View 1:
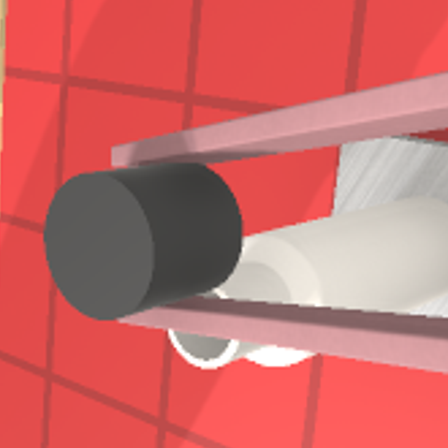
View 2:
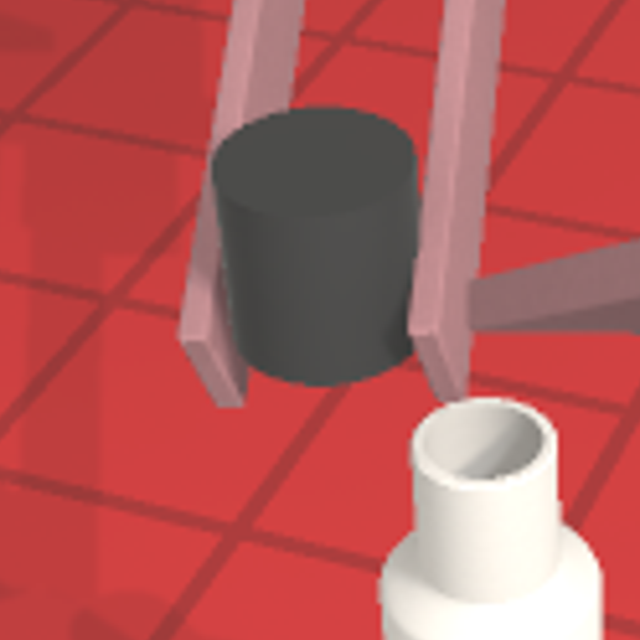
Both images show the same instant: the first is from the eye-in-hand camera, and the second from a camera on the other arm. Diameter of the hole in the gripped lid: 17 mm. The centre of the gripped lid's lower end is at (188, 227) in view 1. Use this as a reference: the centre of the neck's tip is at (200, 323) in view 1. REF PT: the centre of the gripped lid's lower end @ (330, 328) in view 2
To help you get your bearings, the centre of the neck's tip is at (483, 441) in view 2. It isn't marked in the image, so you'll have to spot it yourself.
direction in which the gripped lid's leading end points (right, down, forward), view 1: [0.65, -0.12, 0.75]
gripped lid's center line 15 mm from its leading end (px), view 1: (123, 241)
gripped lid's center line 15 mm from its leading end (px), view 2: (318, 207)
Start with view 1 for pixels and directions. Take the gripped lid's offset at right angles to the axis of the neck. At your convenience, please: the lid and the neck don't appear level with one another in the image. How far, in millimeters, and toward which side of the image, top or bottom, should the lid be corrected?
Toward the bottom, 15.0 mm
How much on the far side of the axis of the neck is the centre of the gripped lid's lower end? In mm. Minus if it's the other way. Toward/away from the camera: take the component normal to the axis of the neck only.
-9.8
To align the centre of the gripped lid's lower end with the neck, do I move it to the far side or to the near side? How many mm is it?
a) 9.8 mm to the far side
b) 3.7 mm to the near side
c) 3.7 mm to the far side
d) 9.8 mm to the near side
a
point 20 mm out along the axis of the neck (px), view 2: (476, 283)
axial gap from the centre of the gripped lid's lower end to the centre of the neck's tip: 8.6 mm
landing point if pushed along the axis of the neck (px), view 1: (221, 220)
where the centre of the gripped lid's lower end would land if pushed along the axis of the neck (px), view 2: (336, 393)
